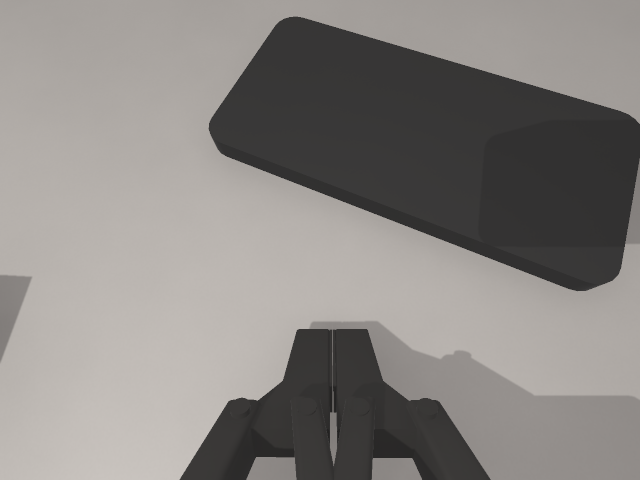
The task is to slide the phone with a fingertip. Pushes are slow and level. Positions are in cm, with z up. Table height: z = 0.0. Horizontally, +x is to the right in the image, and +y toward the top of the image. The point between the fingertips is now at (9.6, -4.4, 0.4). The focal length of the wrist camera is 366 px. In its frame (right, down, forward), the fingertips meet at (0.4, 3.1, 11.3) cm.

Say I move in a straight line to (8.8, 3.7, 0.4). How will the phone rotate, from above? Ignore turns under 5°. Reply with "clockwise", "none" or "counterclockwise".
clockwise
